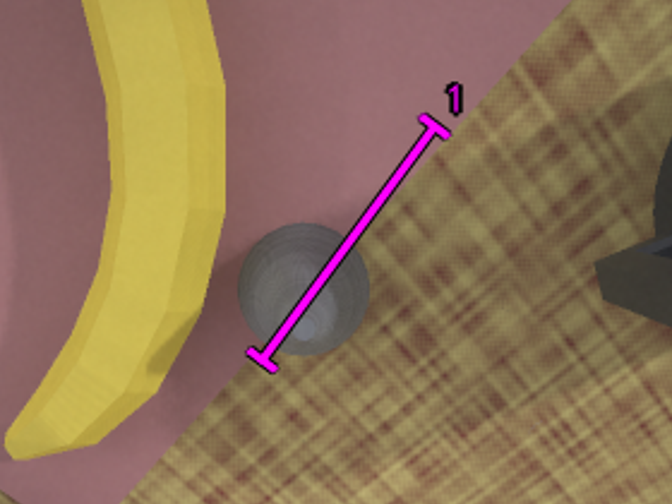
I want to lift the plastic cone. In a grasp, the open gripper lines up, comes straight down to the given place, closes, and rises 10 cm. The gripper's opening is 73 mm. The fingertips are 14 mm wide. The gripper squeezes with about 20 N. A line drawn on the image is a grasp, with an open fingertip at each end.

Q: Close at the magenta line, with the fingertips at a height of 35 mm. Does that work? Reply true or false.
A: true
